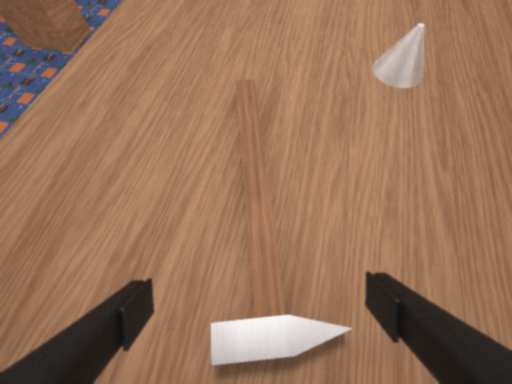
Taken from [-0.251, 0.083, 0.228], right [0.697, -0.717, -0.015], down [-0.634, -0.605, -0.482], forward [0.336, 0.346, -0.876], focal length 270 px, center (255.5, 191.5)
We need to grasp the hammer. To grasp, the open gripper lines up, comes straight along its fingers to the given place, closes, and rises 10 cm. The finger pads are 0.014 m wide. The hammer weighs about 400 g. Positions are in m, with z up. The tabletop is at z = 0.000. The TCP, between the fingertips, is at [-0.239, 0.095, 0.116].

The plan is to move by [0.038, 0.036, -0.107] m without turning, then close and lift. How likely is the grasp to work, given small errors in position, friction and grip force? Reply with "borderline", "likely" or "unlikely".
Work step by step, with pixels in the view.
Open fingertips: [210, 246] and [309, 243]
Their height above the table: 0.010 m
Way in: clear.
The fingers overlap it by 0.015 m from their tips.
Width at the pads: 0.023 m
Once gripped, the pads press on it head-on.
Weight: about 400 g
Center of mass: [265, 306]
The pads can hold that.
Answer: likely

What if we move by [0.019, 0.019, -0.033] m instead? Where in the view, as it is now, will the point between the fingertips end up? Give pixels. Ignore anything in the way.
[259, 249]
